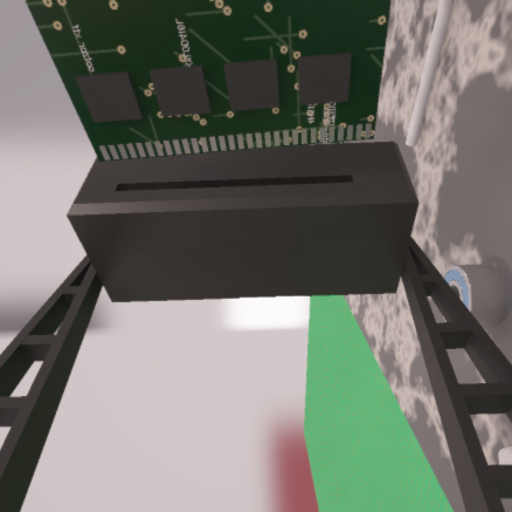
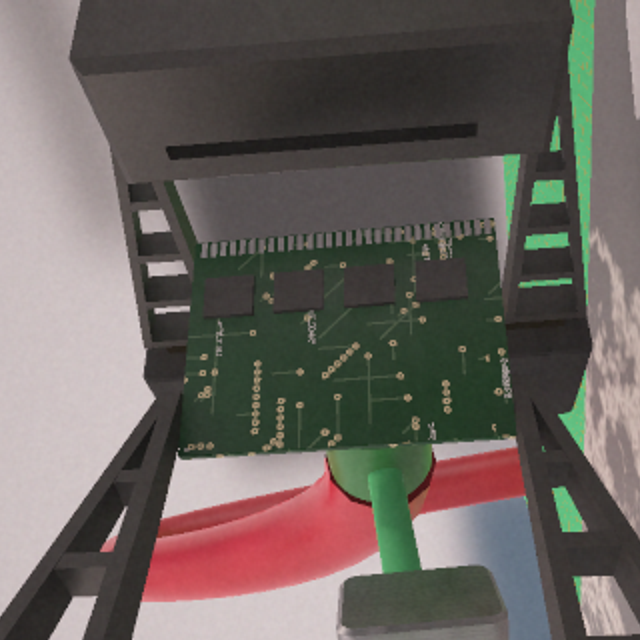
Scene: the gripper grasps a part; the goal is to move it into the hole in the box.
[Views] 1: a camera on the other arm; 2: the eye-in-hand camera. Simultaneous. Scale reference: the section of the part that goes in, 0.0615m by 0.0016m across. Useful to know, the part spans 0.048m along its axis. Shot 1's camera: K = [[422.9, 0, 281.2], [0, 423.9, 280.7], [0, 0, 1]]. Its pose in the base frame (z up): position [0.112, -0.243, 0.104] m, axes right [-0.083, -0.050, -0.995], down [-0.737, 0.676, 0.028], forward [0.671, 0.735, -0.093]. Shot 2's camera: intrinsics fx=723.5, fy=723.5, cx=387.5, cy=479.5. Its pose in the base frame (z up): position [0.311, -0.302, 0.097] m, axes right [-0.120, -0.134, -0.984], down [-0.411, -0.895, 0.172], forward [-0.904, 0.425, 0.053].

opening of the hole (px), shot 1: (233, 183)
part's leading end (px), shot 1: (236, 148)
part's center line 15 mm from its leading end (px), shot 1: (225, 82)
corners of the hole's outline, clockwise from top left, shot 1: (117, 183), (351, 174), (353, 182), (114, 191)
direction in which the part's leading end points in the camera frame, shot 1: [0.06, 0.63, 0.78]
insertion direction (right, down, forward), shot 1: [0.04, 0.67, 0.74]
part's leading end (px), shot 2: (343, 232)
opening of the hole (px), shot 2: (321, 141)
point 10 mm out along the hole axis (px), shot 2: (322, 177)
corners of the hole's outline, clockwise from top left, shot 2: (164, 146), (478, 122), (477, 136), (169, 160)
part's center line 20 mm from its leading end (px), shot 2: (343, 315)
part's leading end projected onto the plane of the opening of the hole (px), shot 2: (341, 177)
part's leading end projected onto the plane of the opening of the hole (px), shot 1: (243, 204)

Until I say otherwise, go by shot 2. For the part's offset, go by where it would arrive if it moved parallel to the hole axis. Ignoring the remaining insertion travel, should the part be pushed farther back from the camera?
No.

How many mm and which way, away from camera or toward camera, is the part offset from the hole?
9.1 mm away from the camera.

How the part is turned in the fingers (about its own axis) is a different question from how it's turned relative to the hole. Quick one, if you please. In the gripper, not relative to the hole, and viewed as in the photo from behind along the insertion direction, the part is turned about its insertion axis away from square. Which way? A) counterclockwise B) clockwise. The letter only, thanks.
A

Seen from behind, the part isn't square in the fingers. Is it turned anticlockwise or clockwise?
anticlockwise

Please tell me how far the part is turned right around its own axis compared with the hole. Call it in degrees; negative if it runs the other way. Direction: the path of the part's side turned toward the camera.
-2

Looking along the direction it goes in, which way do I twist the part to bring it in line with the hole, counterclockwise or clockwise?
Twist it 2° clockwise.

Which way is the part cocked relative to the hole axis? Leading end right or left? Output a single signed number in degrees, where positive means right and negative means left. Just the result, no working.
1

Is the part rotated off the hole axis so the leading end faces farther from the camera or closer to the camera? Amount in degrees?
3° closer

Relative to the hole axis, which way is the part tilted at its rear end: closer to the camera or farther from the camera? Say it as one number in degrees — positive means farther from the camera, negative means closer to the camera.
3
